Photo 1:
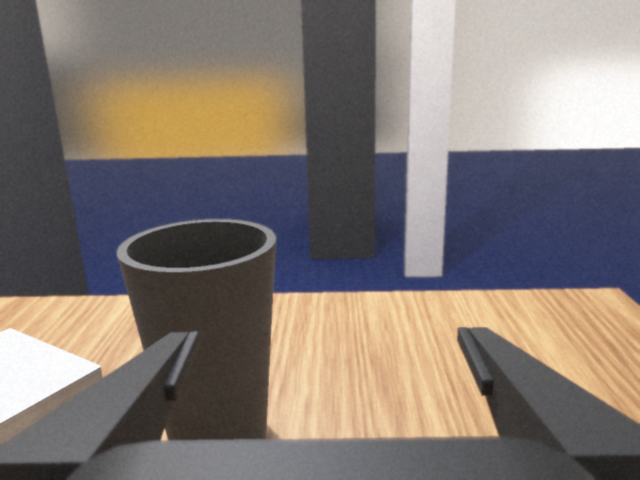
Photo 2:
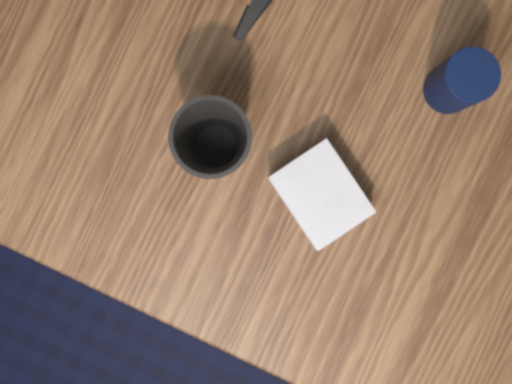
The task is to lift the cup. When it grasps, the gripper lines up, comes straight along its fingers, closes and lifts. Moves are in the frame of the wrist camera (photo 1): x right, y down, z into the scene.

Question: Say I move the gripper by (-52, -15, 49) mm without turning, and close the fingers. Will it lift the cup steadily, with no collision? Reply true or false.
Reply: false

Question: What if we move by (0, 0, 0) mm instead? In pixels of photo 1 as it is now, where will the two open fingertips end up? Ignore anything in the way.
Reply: (201, 337) and (458, 333)

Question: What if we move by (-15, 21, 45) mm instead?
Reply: (186, 375) and (383, 372)

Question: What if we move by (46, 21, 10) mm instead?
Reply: (367, 402) and (609, 399)

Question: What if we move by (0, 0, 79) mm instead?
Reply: (241, 304) and (409, 300)
